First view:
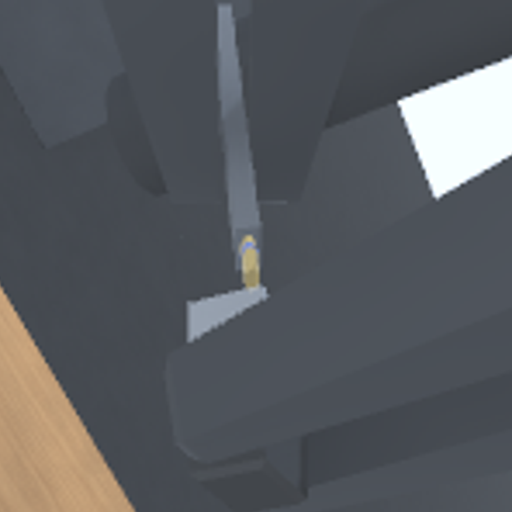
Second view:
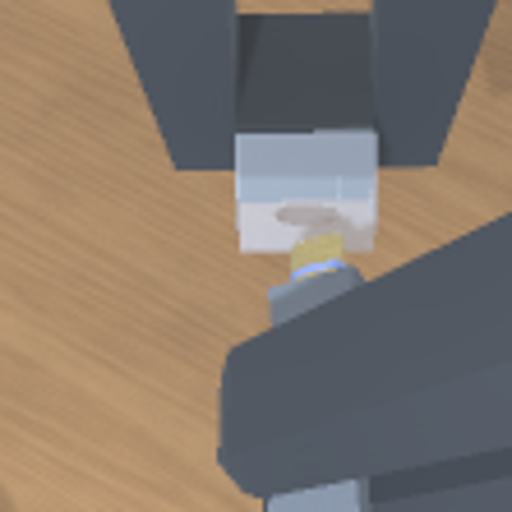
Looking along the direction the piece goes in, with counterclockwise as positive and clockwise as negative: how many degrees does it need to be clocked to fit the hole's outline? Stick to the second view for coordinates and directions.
-24°
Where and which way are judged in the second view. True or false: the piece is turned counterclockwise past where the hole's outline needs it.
True
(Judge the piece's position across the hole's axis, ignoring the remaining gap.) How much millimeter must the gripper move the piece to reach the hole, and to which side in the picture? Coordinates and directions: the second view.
1.0 mm to the left
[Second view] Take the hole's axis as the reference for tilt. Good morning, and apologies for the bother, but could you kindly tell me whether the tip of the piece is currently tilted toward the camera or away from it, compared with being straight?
Toward
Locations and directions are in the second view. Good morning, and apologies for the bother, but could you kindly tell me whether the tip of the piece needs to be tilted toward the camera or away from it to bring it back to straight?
Away
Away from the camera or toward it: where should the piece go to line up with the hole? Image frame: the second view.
Away from it
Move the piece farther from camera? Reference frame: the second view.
Yes
